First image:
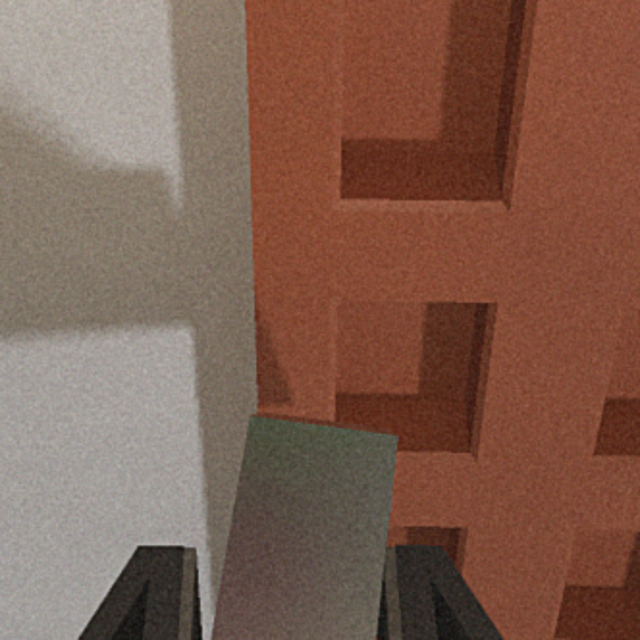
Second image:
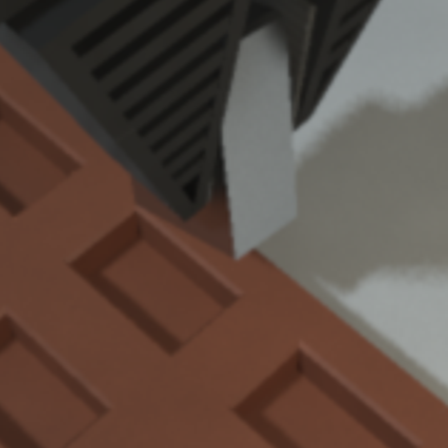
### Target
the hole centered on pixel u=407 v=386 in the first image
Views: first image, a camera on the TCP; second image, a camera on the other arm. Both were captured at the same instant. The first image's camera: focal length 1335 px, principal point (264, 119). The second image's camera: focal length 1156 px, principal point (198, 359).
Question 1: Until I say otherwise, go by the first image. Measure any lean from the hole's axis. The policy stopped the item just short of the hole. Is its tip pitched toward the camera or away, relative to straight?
Its tip is pitched toward the camera.

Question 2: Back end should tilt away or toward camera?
toward

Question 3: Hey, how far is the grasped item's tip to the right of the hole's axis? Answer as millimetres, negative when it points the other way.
-9.3

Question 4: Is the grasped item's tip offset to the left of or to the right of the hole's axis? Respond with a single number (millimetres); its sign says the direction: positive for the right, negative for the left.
-9.3

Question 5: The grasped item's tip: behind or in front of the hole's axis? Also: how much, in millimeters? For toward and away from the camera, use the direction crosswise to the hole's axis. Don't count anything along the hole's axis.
In front, 6.5 mm

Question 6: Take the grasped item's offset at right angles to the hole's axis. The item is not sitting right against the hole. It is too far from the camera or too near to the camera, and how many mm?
Too near to the camera, by 6.5 mm.

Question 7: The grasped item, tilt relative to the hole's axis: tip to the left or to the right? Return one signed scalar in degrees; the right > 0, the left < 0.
8.2
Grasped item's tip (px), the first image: (326, 461)
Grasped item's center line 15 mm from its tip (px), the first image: (305, 604)
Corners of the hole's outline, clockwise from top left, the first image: (337, 305), (489, 308), (470, 458), (334, 455)
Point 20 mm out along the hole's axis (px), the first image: (416, 532)
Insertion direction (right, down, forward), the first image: [0.04, -0.62, 0.78]
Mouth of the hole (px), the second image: (152, 277)
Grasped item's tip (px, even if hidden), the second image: (215, 214)
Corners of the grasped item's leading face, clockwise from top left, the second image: (144, 208), (196, 174), (289, 221), (236, 259)
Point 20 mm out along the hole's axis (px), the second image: (149, 211)
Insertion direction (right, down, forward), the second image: [-0.01, 0.48, 0.88]
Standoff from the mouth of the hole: 15.6 mm
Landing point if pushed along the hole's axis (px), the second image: (213, 265)
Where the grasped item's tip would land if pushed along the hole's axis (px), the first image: (326, 350)

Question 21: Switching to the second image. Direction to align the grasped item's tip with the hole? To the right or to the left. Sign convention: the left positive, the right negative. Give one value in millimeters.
11.1
